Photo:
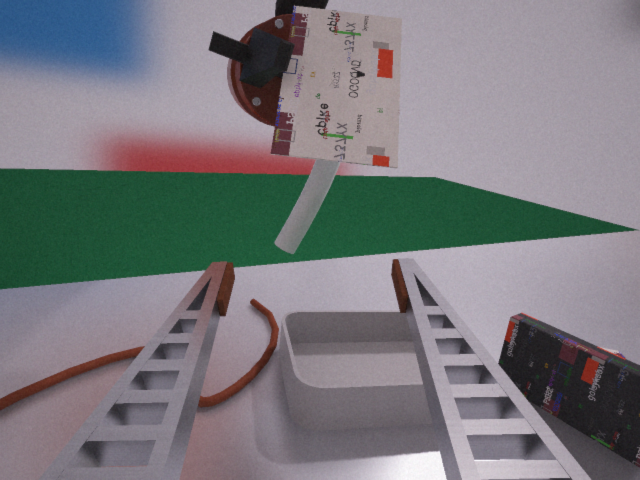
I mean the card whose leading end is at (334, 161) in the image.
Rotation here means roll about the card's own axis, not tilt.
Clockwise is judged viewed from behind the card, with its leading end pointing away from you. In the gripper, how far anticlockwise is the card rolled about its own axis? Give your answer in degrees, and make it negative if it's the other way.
-19.9

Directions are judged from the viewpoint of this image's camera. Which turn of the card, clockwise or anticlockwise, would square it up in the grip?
Clockwise
